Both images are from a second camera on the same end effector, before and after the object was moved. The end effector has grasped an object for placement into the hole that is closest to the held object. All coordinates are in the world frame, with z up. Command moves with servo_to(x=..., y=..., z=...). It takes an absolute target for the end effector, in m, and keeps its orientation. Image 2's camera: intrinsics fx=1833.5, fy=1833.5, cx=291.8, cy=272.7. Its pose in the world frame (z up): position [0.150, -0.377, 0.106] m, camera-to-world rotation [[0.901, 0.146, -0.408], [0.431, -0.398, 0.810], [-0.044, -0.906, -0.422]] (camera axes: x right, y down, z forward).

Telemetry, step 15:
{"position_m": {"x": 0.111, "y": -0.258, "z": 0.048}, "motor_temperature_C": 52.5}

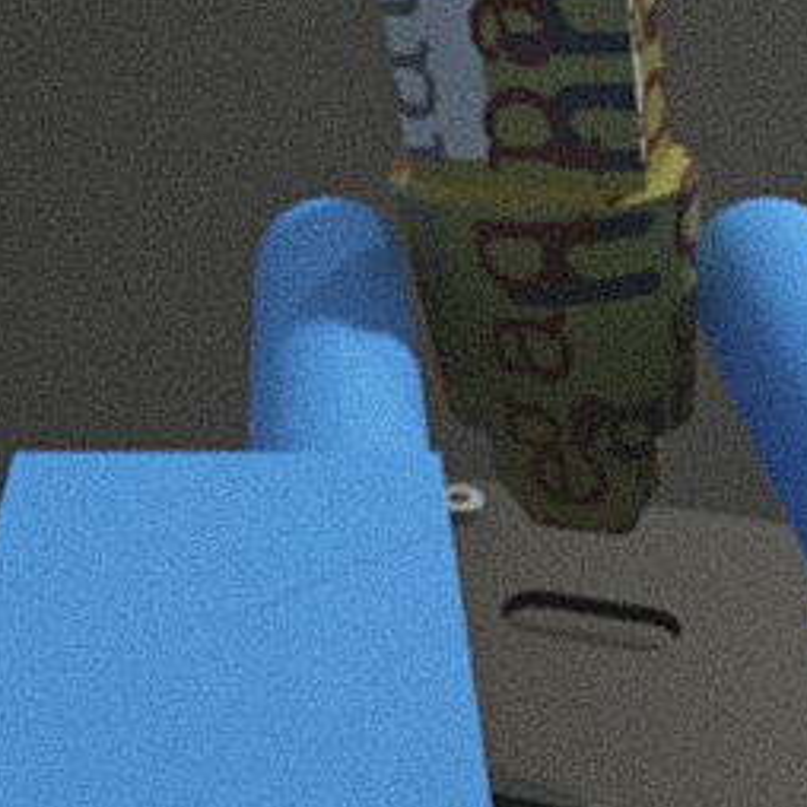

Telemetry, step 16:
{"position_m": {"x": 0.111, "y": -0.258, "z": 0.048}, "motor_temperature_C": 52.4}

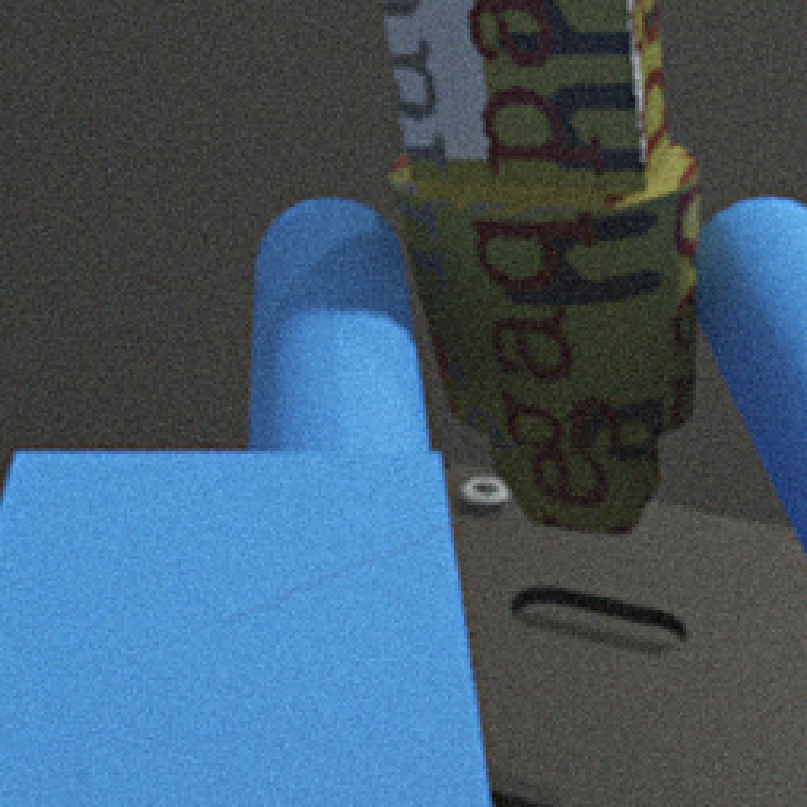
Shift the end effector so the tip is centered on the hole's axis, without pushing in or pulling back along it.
servo_to(x=0.110, y=-0.251, z=0.048)

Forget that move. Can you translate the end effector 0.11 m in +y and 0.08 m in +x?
servo_to(x=0.191, y=-0.148, z=0.048)

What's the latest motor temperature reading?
52.4 C
